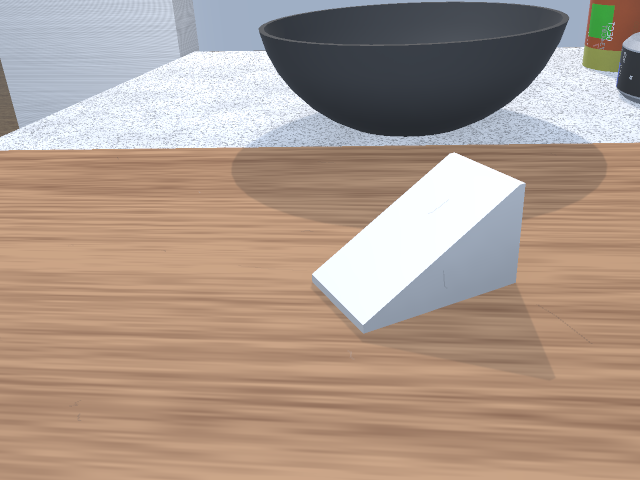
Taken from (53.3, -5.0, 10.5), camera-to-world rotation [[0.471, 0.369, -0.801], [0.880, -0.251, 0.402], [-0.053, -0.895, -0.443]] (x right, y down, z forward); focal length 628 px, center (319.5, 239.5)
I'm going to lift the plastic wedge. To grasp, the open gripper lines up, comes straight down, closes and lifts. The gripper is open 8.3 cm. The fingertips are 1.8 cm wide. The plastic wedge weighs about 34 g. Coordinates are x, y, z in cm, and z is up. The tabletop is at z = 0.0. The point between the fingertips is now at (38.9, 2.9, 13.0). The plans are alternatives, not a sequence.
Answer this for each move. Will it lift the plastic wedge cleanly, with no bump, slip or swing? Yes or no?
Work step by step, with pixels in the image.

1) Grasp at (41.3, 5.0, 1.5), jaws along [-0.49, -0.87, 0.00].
Open fingertips: (303, 285) and (601, 274)
Their height above the table: 1.5 cm
Way in: clear.
The fingers overlap it by 0.3 cm from their tips.
They meet a corner or a slope.
That's too steep for friction to hold.
Answer: No

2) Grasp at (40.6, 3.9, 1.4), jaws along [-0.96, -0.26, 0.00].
Open fingertips: (303, 241) and (535, 342)
Their height above the table: 1.4 cm
Way in: clear.
The fingers overlap it by 0.1 cm from their tips.
They meet a corner or a slope.
That's too steep for friction to hold.
Answer: No

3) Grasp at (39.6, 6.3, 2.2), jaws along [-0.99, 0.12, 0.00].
Open fingertips: (387, 182) and (536, 287)
Their height above the table: 2.2 cm
Way in: clear.
The fingers overlap it by 0.8 cm from their tips.
Width at the pads: 3.3 cm
Once gripped, the pads press on it head-on.
Weight: about 34 g
Center of mass: (433, 244), 0.4 cm horizontally from the middle of where it's gripped
The pads can hold that.
Answer: Yes
